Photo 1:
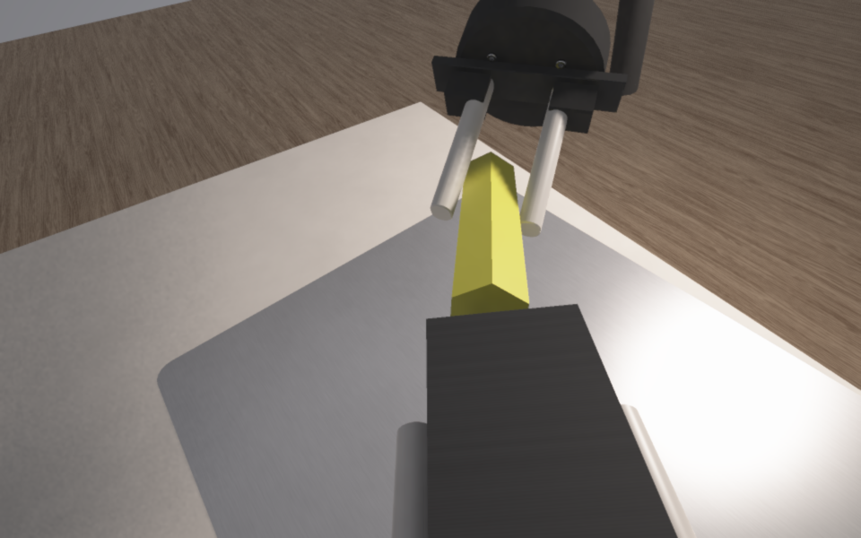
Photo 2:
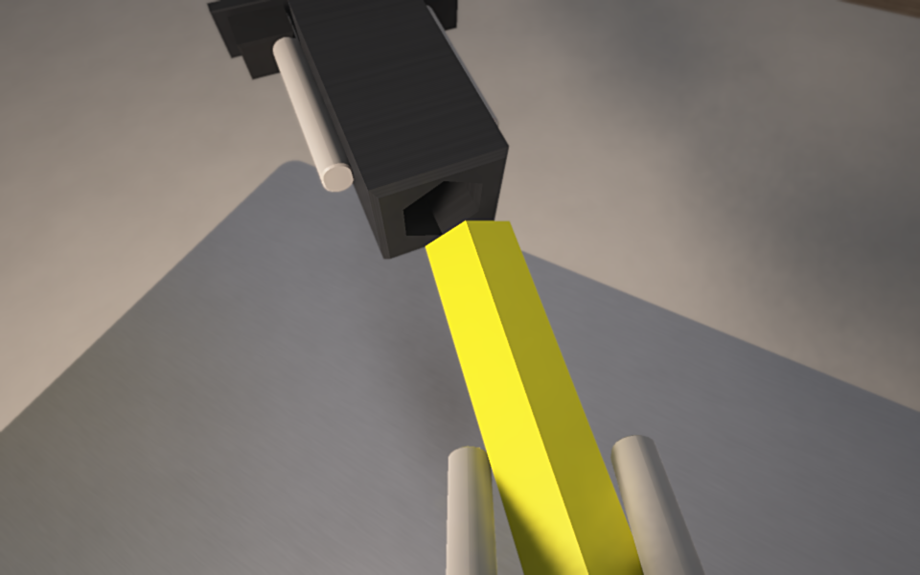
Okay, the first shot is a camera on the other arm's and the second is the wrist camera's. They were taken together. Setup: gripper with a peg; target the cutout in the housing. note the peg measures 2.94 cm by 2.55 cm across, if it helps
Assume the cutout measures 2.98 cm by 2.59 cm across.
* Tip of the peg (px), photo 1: [488, 317]
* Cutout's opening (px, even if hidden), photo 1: [501, 351]
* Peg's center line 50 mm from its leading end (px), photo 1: [488, 237]
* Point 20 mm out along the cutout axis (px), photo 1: [493, 308]
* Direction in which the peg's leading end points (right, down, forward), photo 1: [-0.10, 0.60, -0.80]
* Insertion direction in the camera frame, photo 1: [0.01, 0.59, -0.80]
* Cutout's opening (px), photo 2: [443, 210]
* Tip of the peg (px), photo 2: [469, 245]
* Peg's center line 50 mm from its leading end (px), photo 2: [524, 406]
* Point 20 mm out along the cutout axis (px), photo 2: [468, 262]
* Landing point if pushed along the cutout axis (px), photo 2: [450, 206]
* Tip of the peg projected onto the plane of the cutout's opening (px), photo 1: [493, 349]

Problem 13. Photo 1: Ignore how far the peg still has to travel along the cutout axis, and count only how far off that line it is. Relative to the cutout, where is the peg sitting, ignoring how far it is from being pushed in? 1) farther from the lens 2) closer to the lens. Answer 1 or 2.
2

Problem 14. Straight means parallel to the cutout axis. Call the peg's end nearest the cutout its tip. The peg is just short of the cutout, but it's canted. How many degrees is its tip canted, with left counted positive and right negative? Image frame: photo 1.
+7°

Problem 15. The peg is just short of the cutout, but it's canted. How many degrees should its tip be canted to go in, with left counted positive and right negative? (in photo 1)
-7°

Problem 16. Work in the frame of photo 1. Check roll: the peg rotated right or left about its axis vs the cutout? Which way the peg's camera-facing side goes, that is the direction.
Right

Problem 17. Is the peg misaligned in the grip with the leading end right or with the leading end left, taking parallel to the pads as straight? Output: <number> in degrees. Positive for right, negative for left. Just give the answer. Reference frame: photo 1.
13
